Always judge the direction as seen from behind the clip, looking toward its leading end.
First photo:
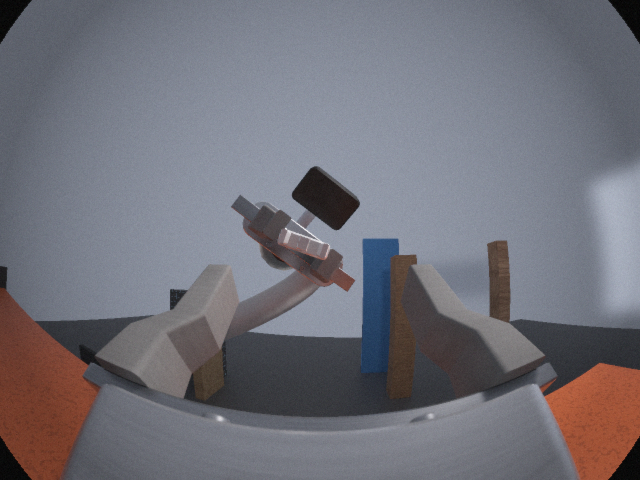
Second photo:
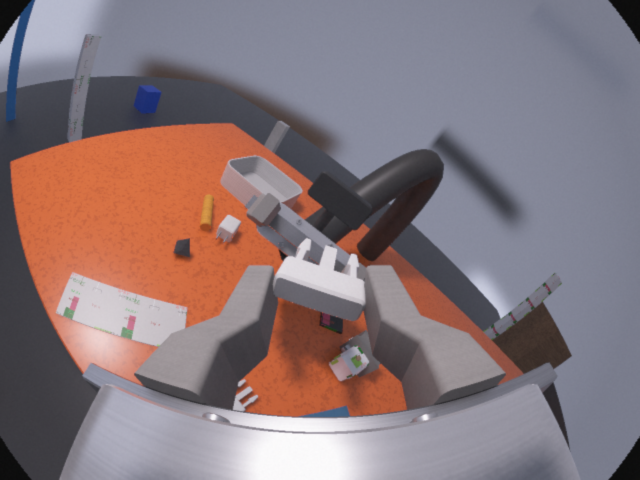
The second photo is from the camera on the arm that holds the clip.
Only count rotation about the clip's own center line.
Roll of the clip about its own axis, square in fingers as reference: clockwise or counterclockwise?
clockwise
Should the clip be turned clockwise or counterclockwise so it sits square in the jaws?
counterclockwise
